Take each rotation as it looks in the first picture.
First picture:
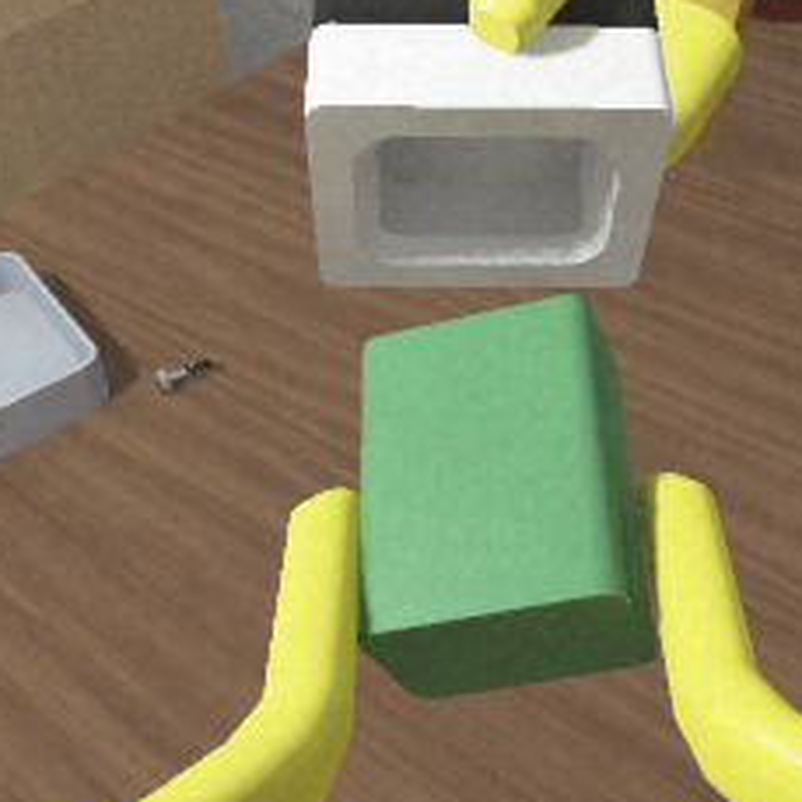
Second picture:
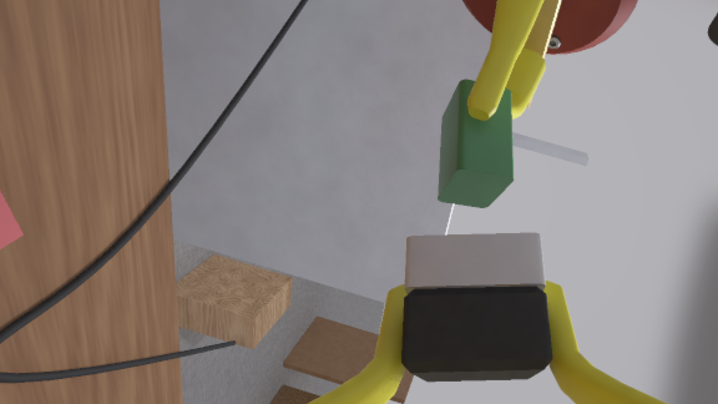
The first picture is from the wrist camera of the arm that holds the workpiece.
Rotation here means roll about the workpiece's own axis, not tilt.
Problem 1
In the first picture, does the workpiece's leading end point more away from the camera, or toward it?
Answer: away
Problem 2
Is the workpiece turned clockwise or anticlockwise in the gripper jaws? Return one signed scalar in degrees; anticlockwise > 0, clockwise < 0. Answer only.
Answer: 16
